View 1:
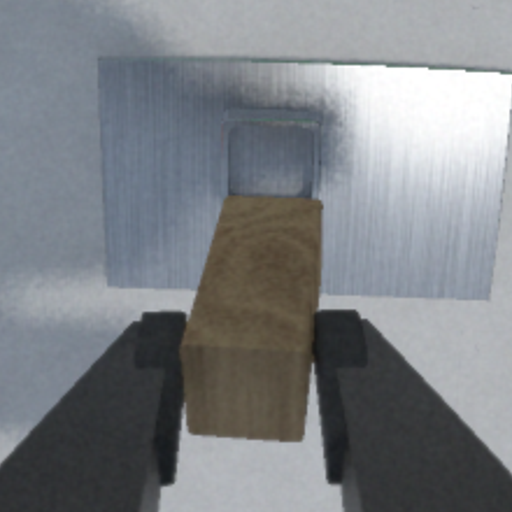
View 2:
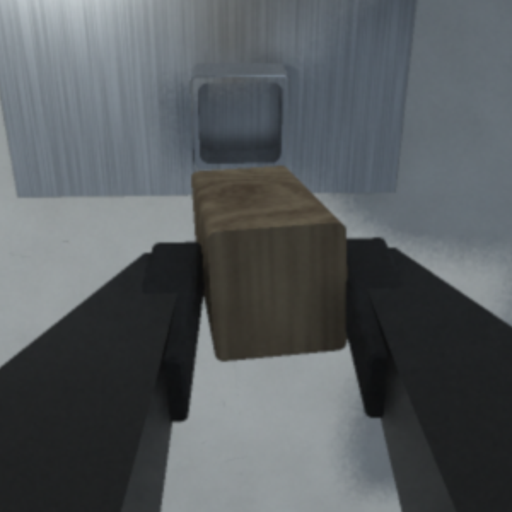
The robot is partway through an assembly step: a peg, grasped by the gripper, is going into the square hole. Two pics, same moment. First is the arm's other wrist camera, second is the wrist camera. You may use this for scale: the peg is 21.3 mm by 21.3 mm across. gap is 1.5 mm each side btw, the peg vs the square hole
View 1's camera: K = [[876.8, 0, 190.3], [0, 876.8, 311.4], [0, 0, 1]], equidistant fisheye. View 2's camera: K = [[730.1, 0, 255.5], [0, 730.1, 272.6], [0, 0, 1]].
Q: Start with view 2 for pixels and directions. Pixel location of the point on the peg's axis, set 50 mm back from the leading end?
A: (278, 291)
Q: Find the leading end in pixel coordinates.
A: (242, 216)
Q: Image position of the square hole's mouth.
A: (240, 124)
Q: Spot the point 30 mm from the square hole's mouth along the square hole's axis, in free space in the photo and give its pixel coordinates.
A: (244, 162)
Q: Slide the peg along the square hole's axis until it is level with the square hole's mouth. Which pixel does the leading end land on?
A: (235, 126)
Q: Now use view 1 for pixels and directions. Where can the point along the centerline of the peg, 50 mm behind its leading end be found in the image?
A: (244, 392)
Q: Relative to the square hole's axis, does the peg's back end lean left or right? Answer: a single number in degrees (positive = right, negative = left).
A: -5
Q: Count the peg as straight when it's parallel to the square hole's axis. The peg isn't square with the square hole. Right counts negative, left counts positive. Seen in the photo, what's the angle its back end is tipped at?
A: 5°
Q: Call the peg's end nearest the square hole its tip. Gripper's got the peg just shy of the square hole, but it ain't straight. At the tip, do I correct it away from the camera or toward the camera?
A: Away
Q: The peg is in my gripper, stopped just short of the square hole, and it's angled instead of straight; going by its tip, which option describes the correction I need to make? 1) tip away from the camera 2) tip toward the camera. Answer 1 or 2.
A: 1
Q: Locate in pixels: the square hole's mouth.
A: (270, 168)
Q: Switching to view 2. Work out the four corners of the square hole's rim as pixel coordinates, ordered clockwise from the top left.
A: (197, 83), (283, 82), (281, 162), (200, 163)
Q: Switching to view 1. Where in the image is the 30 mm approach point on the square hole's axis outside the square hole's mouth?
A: (269, 200)
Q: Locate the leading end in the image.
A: (273, 239)
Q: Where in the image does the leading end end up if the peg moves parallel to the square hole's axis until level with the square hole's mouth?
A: (275, 165)
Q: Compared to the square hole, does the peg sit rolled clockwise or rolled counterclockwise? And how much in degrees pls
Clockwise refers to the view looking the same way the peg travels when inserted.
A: counterclockwise, 2°
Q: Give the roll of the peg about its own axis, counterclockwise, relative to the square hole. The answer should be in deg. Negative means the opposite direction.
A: 2
